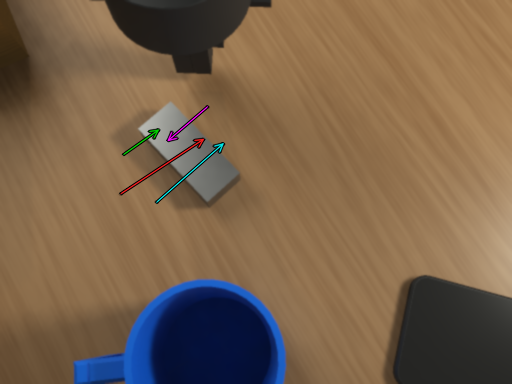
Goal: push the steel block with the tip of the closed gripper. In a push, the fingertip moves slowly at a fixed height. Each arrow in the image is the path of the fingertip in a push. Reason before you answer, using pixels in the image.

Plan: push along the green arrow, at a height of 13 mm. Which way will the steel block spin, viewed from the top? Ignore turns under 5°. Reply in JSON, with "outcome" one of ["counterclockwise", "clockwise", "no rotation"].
Center of mass: (190, 154)
Path: (123, 154) to (158, 130)
Looking along the push, its line passes 27 mm left of the center of mass.
Pushing on the left turns it clockwise.
Answer: {"outcome": "clockwise"}
